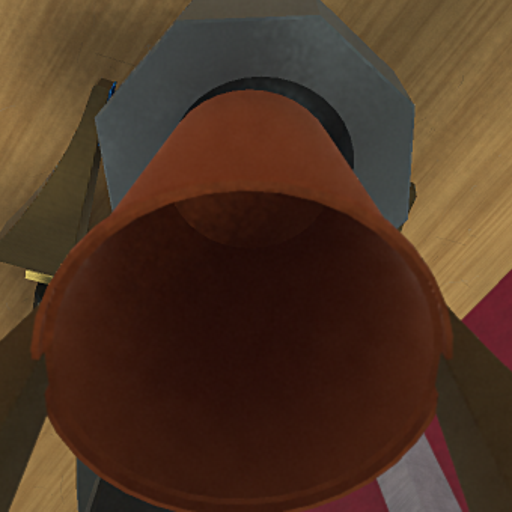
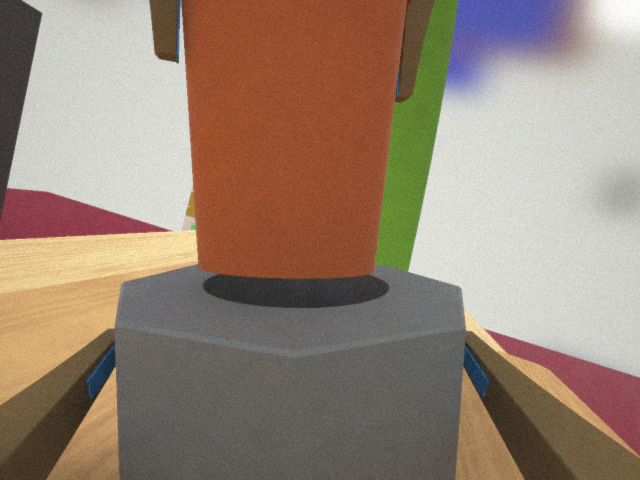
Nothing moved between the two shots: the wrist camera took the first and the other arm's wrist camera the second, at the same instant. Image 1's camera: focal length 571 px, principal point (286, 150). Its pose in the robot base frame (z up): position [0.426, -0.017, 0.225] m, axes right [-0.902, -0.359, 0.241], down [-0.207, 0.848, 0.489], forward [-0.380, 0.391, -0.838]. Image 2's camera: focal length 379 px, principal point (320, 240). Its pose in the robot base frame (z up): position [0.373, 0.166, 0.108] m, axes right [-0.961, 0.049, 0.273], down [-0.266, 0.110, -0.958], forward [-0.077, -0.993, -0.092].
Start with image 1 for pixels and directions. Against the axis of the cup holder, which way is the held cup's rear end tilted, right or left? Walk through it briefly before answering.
Tip at (250, 173)
50 mm back along its center line: (248, 268)
If it were straight, that would be at (239, 283)
The difference has a component of 7.5 px right
At about 4.81 px/mm, that's 7.5 / 4.81 = 1.6 mm
Its rear end leans asin(1.6 / 50) = 2° that way, so its tip points left
Answer: right
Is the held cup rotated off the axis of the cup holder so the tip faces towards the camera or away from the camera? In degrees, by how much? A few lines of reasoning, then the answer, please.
If it were straight, the held cup would be seen about 27° from end-on
It's seen about 23° from end-on
Its rear end leans 27 - 23 = 4° towards the camera, so its tip points away from the camera
Answer: 4° away
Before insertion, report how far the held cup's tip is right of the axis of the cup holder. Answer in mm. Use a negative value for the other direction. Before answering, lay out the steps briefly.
Tip at (250, 173), cup holder at (262, 164)
Gap along the axis ≈ 4.7 mm
Pushed straight in, it lands at (251, 166)
Its miss has a component of 10.9 px left
Scale that way ≈ 3.38 px/mm
Offset = 10.9 / 3.38 = 3.2 mm
Answer: -3.2
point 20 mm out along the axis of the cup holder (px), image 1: (260, 198)
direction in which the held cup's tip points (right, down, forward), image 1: [-0.05, -0.35, 0.93]
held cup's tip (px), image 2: (287, 267)
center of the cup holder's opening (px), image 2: (297, 282)
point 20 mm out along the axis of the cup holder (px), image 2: (298, 214)
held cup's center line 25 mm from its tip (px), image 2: (290, 181)
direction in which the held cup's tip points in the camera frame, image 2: [-0.03, 1.00, 0.02]
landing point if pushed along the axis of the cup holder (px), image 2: (287, 283)
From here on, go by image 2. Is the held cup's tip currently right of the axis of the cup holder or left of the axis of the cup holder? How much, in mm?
2.9 mm left
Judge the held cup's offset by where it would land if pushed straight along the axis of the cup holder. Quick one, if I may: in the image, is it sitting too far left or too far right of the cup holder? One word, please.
left
